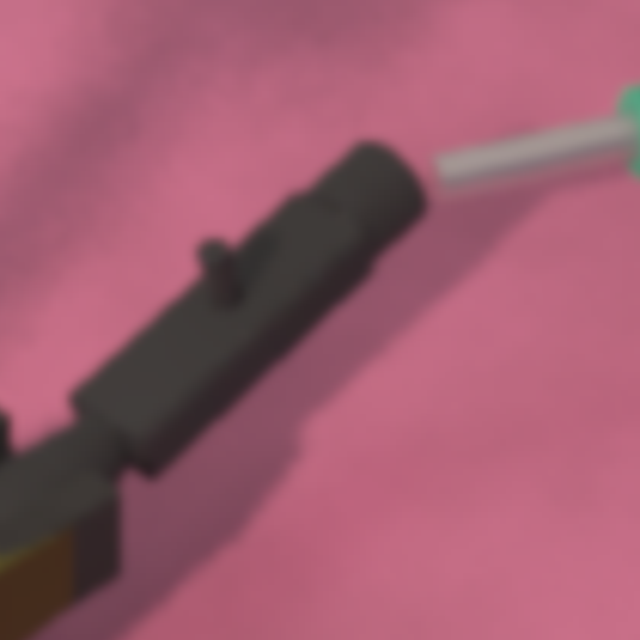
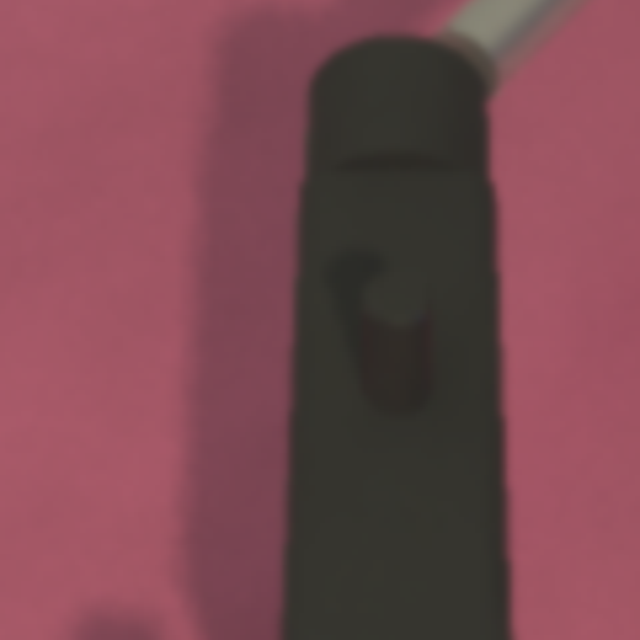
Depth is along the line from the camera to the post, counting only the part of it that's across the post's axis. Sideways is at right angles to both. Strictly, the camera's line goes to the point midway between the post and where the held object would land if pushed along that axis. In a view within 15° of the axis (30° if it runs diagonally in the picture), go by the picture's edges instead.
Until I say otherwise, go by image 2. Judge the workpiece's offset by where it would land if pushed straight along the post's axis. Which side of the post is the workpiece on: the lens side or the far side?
the far side
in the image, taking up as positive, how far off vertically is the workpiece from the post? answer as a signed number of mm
+2 mm
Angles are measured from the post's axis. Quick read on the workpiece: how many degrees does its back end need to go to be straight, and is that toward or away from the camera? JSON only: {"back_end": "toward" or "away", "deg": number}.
{"back_end": "away", "deg": 14}
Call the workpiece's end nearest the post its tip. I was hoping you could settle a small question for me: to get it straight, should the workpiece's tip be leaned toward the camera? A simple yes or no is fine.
Yes
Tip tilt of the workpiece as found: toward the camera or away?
As found, the tip is tilted 14° away from the camera.
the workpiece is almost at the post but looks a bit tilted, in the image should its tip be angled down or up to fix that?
its tip should be angled down.
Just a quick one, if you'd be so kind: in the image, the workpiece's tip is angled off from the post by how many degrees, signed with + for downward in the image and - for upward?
-31°
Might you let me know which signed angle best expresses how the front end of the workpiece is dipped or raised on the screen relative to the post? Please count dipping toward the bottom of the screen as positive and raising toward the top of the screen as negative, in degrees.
-31°
